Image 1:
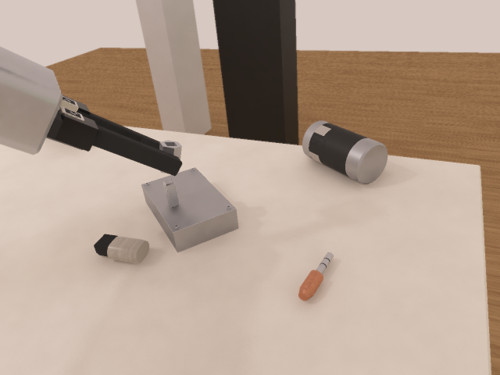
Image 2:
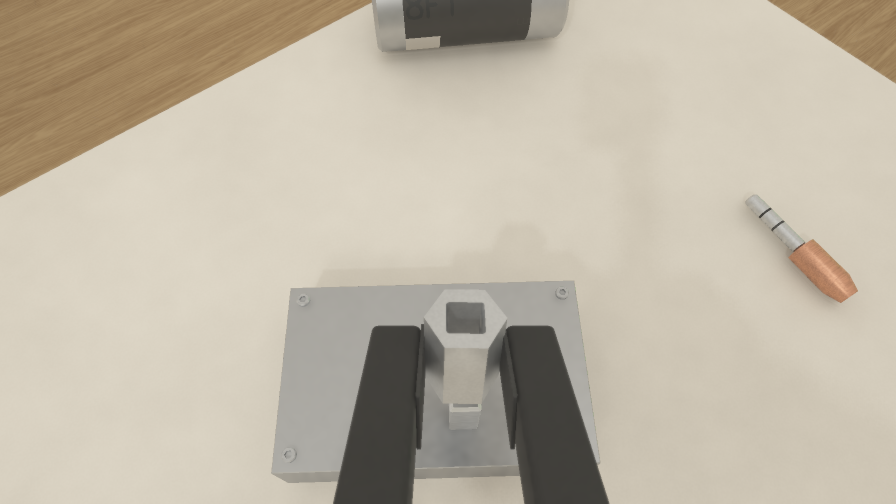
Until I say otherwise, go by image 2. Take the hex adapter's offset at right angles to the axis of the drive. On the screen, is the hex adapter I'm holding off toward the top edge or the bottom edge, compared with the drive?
top
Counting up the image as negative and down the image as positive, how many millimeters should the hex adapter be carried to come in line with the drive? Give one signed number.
+3 mm
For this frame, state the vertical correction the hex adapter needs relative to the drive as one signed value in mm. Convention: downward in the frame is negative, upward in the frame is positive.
-3 mm
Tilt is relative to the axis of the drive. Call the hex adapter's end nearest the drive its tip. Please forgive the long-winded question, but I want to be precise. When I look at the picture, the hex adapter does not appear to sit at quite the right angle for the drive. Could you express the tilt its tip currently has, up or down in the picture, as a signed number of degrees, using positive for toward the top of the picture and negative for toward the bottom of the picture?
-16°
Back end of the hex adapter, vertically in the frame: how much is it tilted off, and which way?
16°, up
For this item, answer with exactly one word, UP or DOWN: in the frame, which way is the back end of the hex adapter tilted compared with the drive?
UP
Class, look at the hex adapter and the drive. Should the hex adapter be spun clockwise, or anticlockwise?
anticlockwise
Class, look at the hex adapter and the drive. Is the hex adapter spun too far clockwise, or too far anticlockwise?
clockwise
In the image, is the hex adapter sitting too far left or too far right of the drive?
Left
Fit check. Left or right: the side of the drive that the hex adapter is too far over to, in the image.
Left
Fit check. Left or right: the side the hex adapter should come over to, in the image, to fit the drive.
Right
